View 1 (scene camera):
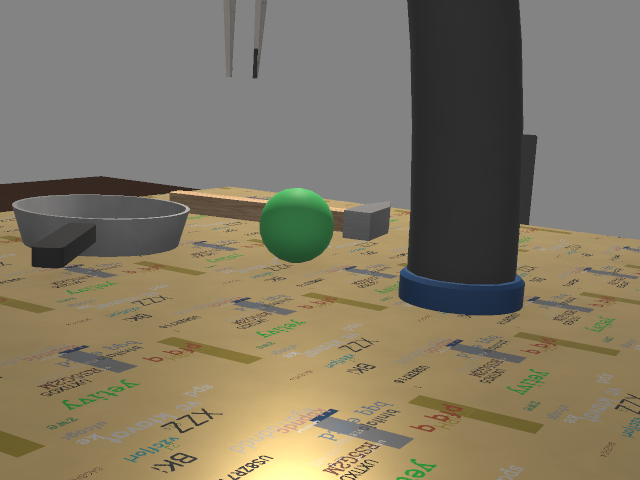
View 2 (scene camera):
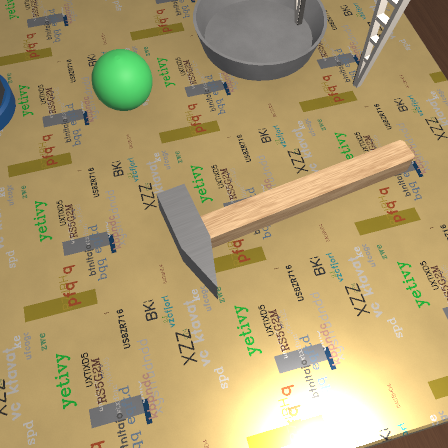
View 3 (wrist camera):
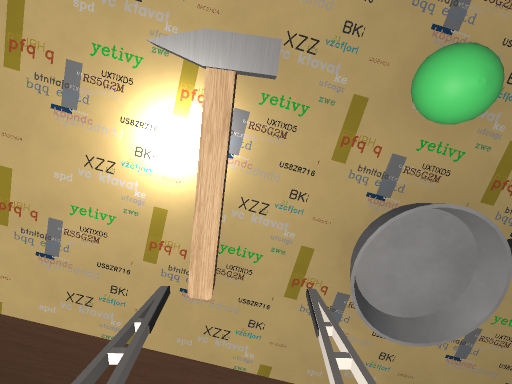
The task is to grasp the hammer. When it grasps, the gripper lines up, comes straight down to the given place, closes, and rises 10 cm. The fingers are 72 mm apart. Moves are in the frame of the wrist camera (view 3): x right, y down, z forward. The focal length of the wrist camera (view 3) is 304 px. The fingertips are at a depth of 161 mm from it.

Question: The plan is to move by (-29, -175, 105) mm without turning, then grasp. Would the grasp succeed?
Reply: No

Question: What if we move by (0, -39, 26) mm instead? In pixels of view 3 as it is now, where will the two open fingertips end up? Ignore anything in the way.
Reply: (182, 212) and (299, 214)
